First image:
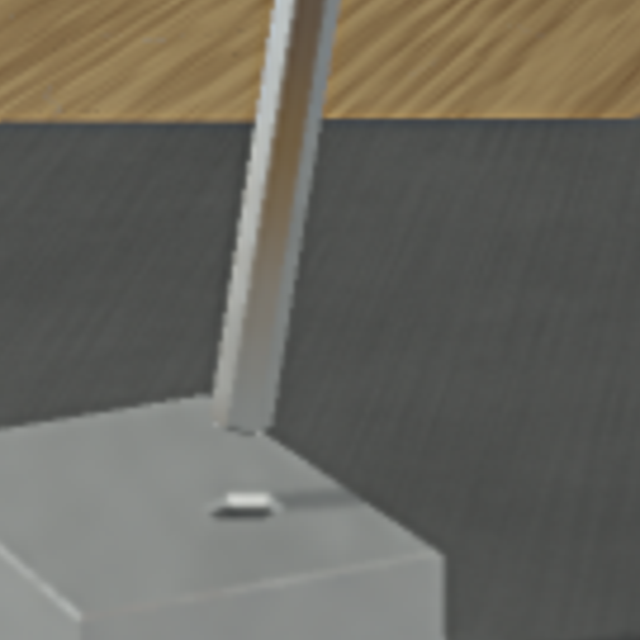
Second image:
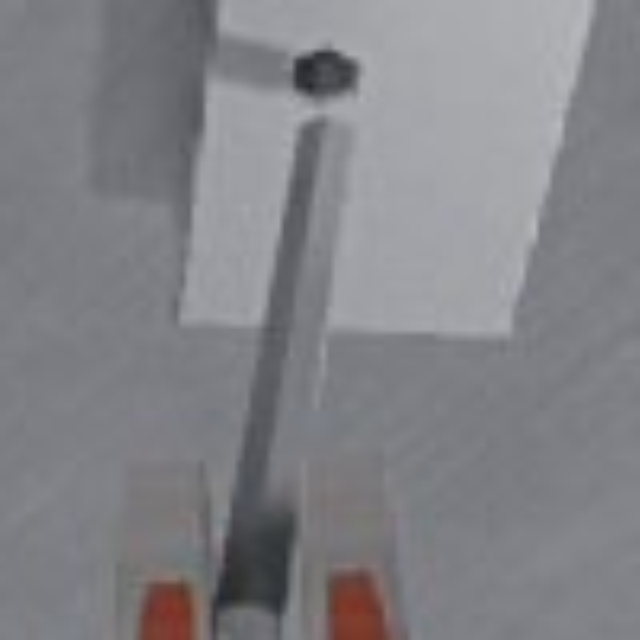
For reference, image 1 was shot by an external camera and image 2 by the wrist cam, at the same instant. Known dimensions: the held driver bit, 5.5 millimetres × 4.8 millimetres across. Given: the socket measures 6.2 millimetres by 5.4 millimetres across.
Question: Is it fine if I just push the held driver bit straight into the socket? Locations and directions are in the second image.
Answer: No. Swing the held driver bit's tail end 8.6° right and 6.8° farther from the camera, pivoting on its tip. Turn it 7.9° clockwise, as seen from its tail end. Then push it straight in.
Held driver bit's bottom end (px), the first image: (240, 425)
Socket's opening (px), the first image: (243, 507)
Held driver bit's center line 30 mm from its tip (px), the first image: (292, 97)
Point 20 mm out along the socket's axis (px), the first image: (234, 291)
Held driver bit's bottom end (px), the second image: (327, 137)
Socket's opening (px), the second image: (322, 78)
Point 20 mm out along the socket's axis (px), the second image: (336, 236)
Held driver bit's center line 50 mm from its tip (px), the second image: (259, 554)
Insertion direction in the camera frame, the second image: [-0.08, -0.73, 0.68]
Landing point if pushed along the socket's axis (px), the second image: (322, 78)
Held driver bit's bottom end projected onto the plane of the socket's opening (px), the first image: (243, 507)
